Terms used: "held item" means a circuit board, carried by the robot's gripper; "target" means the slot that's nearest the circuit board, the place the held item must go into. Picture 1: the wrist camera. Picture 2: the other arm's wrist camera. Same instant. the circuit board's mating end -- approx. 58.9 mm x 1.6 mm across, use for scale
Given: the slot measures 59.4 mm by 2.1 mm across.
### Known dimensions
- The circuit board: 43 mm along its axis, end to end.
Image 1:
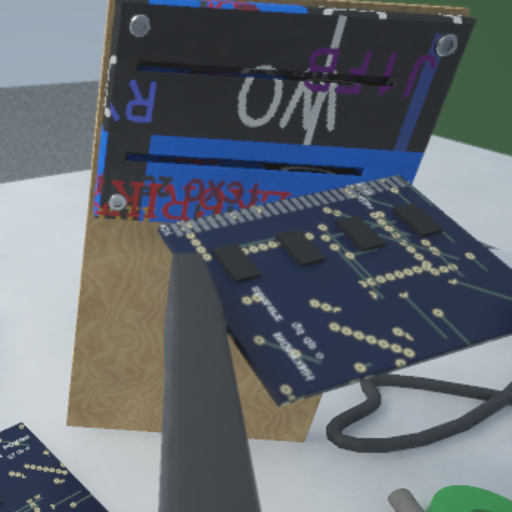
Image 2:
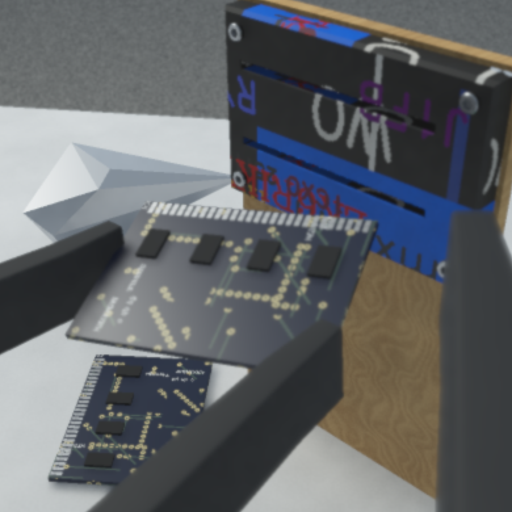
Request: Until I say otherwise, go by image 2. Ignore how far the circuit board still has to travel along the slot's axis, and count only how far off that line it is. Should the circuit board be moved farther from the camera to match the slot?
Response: Yes
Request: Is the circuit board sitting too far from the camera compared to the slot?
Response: No
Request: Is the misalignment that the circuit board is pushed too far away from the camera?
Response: No
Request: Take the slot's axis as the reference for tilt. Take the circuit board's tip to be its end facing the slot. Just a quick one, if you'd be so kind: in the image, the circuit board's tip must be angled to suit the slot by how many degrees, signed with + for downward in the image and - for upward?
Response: +26°
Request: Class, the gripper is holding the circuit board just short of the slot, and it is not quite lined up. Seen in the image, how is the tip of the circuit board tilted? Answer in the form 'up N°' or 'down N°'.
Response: up 26°
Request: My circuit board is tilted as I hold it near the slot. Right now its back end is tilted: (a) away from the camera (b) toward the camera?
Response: b
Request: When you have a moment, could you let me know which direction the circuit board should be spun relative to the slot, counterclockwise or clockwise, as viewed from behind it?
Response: Clockwise
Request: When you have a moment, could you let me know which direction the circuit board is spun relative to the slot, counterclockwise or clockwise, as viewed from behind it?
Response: Counterclockwise
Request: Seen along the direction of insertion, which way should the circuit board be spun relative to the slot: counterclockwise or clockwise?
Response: It should be spun clockwise.
